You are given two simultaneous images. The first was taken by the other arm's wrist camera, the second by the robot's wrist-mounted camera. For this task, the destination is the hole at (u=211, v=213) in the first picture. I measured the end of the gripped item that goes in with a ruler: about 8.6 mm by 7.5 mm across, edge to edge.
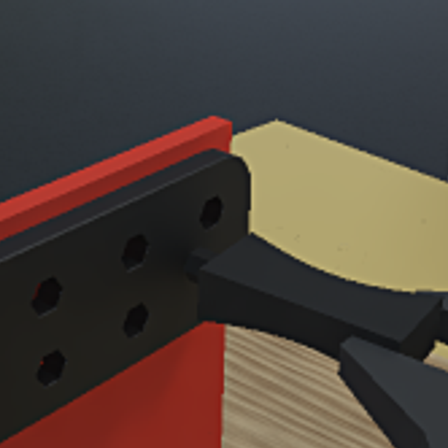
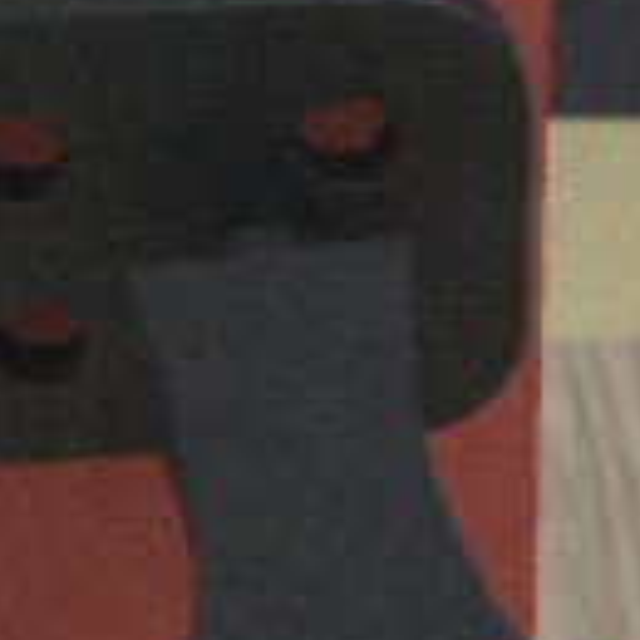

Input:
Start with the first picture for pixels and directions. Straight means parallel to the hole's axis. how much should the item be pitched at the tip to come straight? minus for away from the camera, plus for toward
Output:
-5°
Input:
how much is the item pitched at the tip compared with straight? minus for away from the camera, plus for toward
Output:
+5°
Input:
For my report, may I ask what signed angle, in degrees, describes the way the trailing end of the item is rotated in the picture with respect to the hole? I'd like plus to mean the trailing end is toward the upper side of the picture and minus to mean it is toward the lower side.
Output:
+2°
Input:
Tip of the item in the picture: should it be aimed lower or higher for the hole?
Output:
higher
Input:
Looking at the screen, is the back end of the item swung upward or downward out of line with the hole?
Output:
upward
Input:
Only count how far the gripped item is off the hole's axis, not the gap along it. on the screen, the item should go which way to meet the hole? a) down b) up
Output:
b
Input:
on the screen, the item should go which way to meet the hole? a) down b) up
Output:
b
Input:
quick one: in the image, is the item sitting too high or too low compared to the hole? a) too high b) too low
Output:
b
